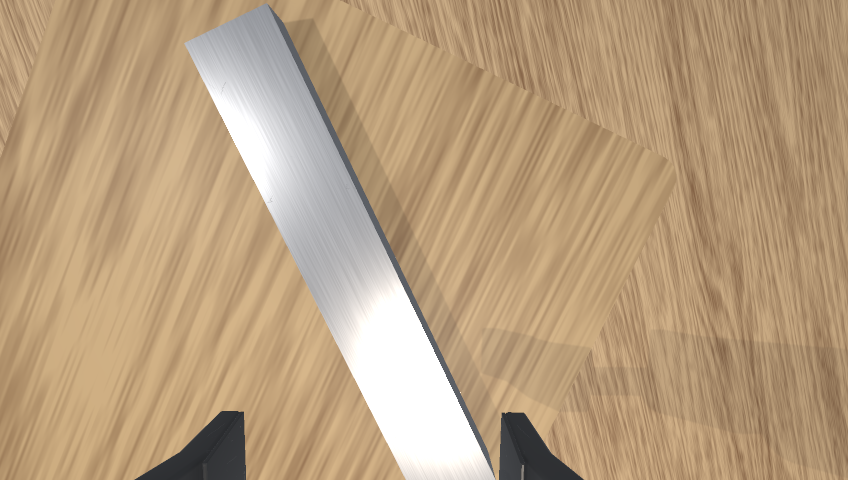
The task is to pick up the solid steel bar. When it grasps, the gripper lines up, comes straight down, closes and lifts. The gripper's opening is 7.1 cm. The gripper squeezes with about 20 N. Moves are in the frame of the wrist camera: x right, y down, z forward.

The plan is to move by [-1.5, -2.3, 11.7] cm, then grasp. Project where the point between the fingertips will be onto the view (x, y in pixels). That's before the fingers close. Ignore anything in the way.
[368, 307]

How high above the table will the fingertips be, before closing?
2.1 cm

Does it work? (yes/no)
no

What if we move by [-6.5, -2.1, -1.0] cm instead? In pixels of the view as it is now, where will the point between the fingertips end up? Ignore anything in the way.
[117, 386]

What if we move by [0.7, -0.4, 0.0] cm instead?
[398, 433]

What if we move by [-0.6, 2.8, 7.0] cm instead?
[376, 443]

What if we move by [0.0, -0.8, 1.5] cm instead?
[378, 400]

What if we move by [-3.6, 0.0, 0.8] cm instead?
[255, 437]

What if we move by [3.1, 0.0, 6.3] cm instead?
[466, 382]
